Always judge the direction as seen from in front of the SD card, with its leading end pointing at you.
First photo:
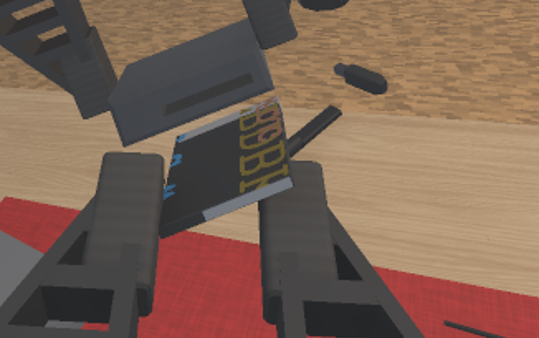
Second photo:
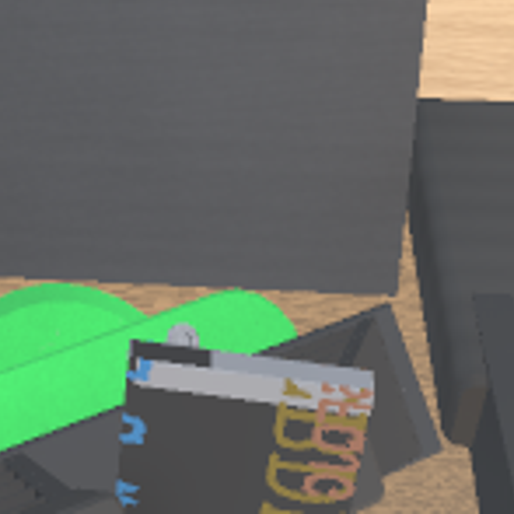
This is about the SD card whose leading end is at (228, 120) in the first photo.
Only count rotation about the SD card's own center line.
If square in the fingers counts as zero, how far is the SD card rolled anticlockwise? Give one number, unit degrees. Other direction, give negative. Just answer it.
-25.3
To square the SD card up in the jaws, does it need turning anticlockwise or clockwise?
Anticlockwise
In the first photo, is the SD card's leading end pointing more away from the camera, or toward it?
Away
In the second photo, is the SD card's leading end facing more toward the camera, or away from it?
Toward
